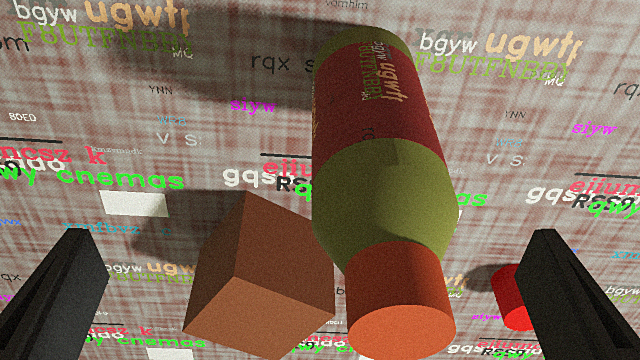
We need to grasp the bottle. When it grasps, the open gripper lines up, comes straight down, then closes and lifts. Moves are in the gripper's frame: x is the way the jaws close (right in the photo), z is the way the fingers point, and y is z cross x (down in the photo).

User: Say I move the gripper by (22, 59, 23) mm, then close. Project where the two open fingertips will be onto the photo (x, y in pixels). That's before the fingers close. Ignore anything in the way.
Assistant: (243, 314) and (516, 313)

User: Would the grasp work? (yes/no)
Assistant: no
